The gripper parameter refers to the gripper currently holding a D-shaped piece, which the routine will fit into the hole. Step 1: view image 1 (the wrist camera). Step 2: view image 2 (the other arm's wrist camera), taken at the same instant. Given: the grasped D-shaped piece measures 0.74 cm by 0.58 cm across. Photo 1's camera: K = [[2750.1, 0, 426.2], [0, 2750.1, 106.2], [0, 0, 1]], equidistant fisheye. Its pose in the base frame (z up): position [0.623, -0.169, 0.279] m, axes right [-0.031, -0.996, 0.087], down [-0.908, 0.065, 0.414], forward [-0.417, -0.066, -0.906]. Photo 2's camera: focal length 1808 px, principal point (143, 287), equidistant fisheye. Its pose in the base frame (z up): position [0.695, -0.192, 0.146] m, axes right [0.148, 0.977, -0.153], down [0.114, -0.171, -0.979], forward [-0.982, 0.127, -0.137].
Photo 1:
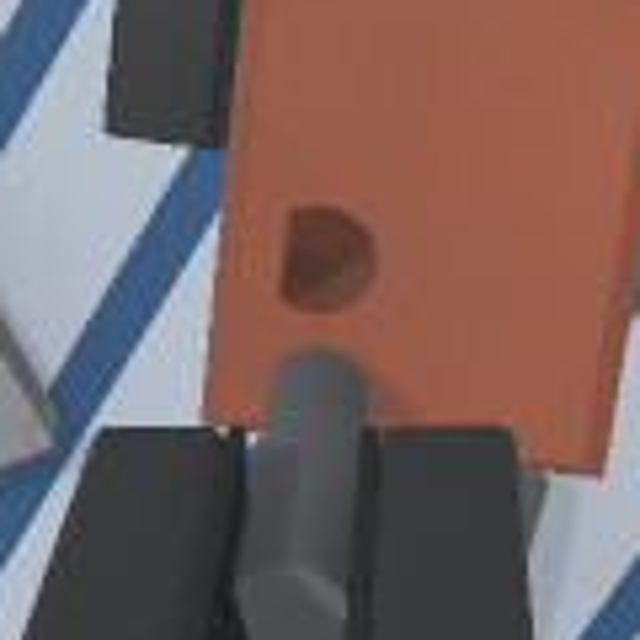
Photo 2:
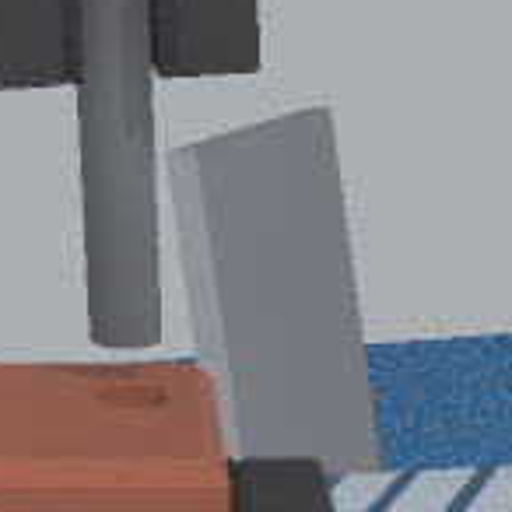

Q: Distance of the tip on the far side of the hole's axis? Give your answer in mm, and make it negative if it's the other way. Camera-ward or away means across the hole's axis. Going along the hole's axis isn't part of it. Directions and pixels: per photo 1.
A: 8.4

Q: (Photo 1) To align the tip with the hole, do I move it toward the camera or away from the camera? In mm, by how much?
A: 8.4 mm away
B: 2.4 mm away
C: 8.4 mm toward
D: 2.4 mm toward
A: C

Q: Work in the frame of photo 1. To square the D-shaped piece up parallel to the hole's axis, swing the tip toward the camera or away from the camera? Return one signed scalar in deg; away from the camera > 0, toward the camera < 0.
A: -9

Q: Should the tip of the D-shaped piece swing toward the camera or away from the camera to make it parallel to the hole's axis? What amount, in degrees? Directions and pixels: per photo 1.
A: toward, 9°

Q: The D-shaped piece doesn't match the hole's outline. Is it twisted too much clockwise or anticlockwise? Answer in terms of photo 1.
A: anticlockwise
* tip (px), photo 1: (315, 399)
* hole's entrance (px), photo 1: (318, 260)
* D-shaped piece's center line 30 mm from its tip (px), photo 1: (294, 562)
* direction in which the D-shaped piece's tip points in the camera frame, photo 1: [0.00, -0.21, 0.98]
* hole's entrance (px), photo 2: (139, 396)
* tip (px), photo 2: (128, 334)
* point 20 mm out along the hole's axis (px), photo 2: (139, 175)
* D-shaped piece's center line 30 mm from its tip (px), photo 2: (114, 21)
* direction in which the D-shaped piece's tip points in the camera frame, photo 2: [0.04, 0.94, 0.34]
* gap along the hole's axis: 3.8 mm
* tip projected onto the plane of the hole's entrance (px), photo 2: (129, 373)
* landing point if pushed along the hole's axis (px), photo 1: (320, 374)

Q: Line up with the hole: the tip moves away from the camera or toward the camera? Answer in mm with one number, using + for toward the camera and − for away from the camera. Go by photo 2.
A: 8.6

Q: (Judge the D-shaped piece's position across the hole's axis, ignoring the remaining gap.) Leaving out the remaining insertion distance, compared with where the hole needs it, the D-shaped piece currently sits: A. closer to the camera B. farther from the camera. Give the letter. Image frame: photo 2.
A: B
